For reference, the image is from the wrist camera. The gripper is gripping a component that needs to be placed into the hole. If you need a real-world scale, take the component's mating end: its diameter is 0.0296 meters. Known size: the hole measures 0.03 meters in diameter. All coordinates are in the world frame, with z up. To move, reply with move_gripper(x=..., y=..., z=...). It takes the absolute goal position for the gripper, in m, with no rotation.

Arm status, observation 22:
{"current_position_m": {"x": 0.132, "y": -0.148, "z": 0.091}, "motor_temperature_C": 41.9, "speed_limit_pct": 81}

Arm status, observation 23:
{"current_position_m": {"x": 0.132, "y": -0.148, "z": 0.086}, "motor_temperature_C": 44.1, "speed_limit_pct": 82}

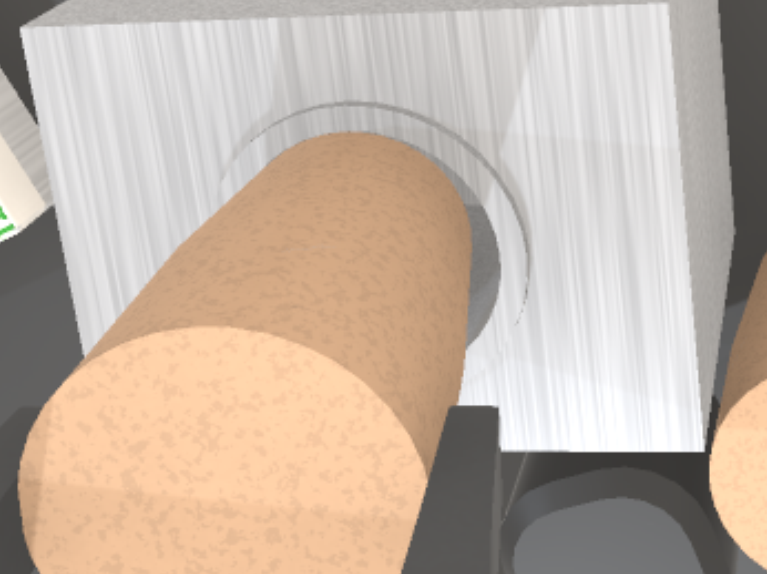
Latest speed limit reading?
82%
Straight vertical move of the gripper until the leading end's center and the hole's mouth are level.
move_gripper(x=0.132, y=-0.148, z=0.083)
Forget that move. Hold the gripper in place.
move_gripper(x=0.132, y=-0.148, z=0.086)
